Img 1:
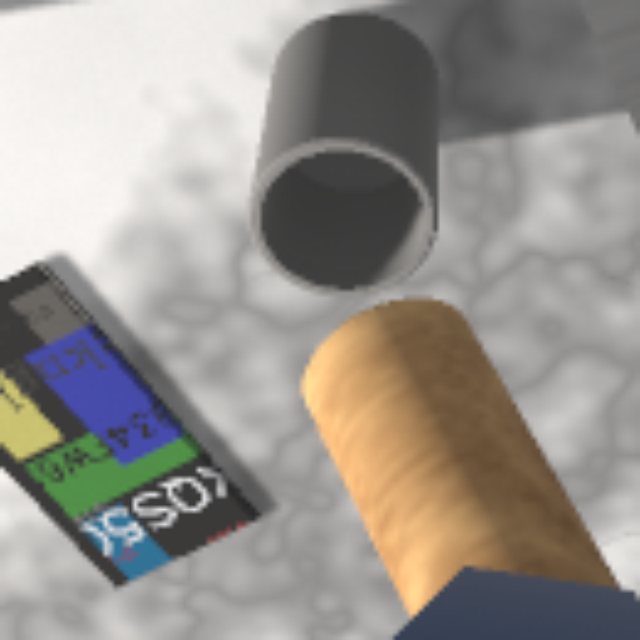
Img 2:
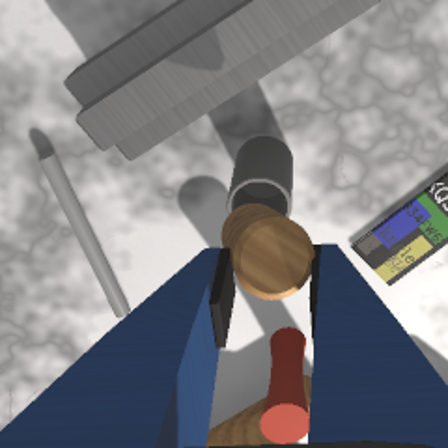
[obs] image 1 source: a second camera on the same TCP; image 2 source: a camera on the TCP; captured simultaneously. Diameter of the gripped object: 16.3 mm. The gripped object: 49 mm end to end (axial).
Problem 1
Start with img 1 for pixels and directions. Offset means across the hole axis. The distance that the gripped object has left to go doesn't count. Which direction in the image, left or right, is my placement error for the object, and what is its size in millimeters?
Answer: Right, 4.7 mm

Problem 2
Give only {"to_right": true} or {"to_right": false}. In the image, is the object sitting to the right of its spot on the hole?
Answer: {"to_right": true}

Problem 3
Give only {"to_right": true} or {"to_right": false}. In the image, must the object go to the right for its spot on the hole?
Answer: {"to_right": false}

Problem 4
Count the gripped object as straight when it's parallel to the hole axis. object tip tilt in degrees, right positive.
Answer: -24

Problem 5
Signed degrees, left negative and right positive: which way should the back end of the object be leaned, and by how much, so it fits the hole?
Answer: -24°

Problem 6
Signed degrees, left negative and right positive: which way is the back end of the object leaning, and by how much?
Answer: +24°

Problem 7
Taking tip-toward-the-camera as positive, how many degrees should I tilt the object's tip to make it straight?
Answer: -12 degrees
